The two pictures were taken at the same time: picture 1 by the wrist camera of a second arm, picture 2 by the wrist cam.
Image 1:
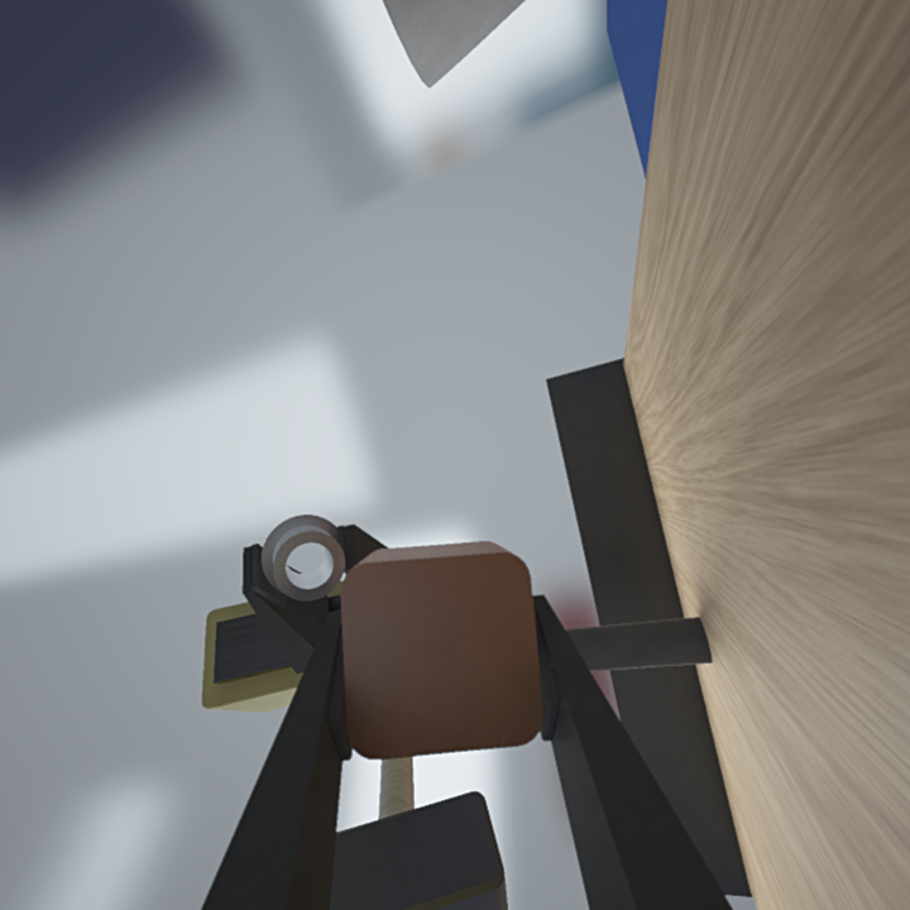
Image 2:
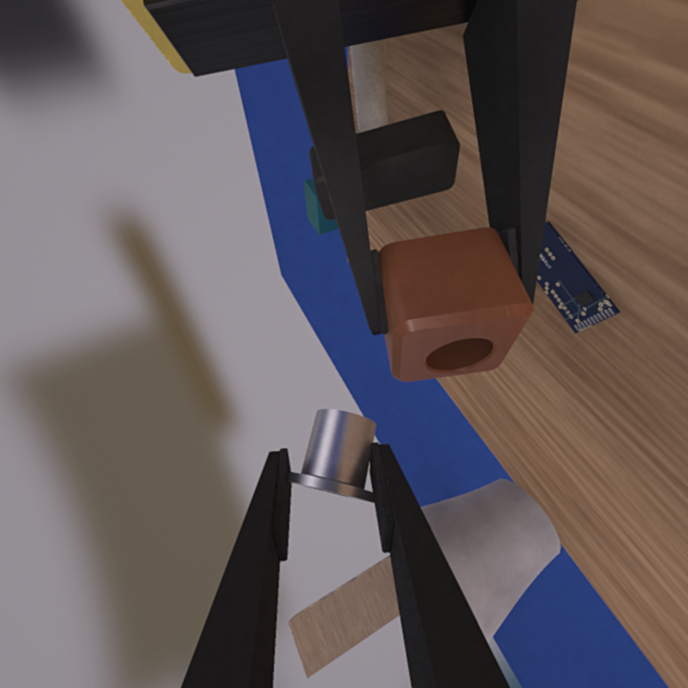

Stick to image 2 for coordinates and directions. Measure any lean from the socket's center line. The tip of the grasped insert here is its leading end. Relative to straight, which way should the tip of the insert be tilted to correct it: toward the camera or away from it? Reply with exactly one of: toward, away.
away
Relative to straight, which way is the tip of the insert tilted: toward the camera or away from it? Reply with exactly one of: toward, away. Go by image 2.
toward
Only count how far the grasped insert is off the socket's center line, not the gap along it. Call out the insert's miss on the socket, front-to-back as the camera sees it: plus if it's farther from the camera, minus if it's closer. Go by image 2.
+5.5 mm
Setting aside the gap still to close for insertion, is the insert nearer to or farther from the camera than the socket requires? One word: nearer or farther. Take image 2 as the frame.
farther
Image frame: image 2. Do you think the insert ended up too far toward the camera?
No
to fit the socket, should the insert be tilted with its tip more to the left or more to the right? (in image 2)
left
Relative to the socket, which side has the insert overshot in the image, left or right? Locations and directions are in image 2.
Left
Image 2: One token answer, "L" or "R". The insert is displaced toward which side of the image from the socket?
L
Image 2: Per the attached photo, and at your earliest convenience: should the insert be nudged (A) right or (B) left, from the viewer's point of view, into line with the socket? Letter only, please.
A
